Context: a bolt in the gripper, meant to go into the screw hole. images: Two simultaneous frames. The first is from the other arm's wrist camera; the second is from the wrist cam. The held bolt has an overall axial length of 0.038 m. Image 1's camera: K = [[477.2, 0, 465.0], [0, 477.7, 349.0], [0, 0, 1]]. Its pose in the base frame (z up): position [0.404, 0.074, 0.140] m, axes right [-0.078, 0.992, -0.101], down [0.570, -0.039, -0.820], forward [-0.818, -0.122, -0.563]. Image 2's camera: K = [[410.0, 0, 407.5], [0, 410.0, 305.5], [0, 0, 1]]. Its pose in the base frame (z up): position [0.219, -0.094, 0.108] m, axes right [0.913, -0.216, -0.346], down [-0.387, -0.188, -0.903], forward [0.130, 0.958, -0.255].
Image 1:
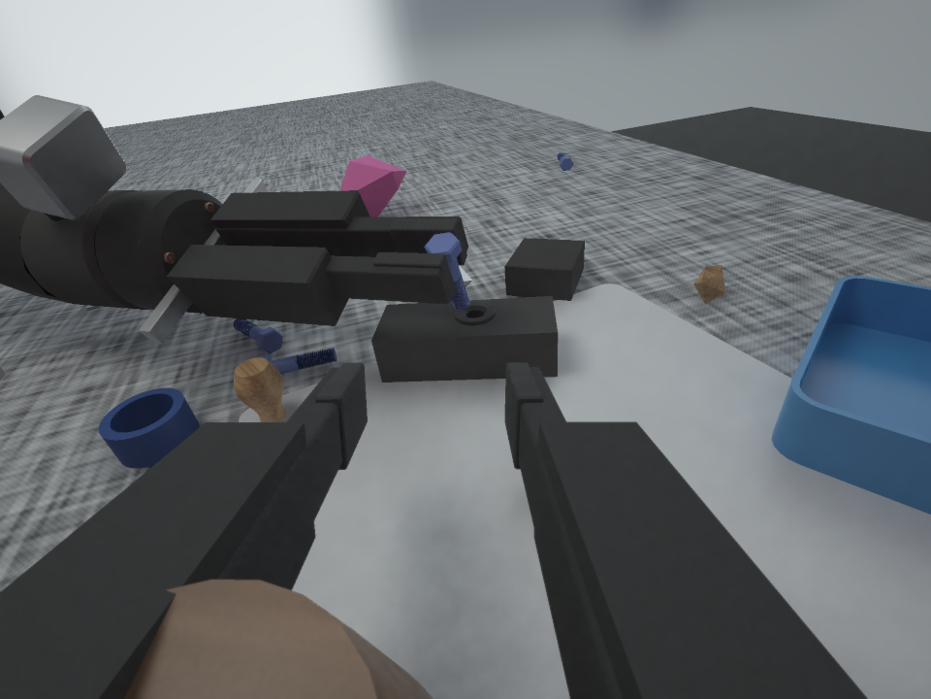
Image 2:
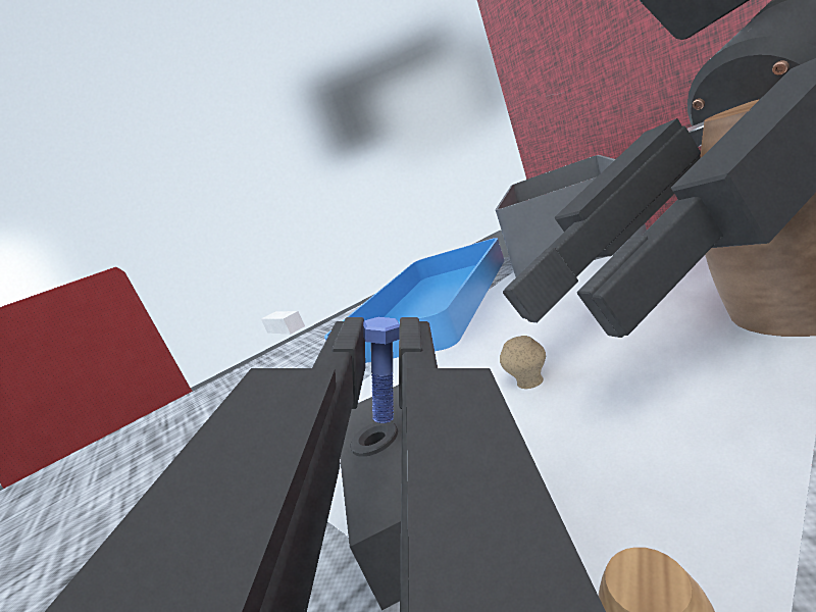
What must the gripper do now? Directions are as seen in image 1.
Swing the bolt's top 7 degrees right and 19 degrees away from the camera, pivoting on its bottom. Move the bolt 6 mm right and 6 mm away from the camera. Then guide it straight in.
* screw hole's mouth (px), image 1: (474, 311)
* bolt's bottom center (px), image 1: (461, 304)
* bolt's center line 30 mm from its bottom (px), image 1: (445, 256)
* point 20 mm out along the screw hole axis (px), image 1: (470, 273)
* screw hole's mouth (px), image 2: (373, 435)
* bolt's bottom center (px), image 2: (383, 418)
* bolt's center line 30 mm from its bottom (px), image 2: (381, 342)
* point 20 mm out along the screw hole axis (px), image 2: (353, 391)
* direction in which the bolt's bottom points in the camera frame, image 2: [0.00, 0.96, 0.28]
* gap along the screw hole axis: 8 mm
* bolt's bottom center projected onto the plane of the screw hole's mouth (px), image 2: (390, 434)
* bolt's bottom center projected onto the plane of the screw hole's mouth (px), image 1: (463, 318)

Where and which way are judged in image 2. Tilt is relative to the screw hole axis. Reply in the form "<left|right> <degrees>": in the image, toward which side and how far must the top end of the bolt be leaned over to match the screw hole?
left 19
